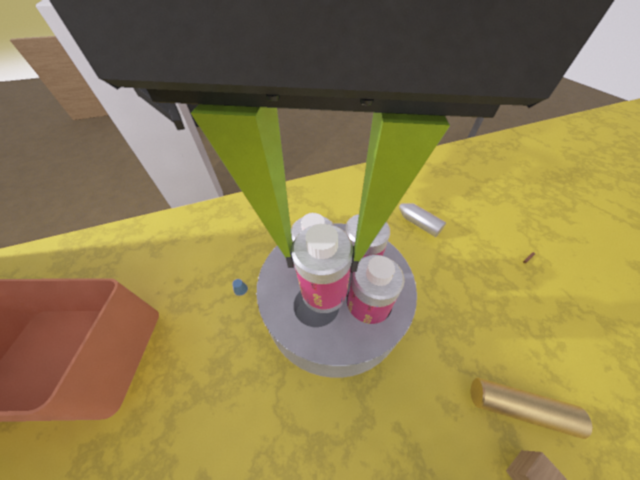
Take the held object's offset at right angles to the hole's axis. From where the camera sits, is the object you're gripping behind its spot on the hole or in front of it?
Behind
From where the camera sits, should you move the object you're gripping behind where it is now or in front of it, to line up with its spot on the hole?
In front
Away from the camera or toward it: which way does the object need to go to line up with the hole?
toward
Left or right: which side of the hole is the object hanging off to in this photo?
right
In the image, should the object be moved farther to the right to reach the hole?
No
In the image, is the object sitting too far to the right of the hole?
Yes
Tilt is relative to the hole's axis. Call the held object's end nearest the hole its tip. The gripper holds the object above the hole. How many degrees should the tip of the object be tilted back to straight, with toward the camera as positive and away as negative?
+4°
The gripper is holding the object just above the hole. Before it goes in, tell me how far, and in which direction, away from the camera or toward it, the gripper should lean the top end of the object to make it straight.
4 degrees, away from the camera
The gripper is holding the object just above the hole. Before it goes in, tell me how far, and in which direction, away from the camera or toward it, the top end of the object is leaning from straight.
4 degrees, toward the camera
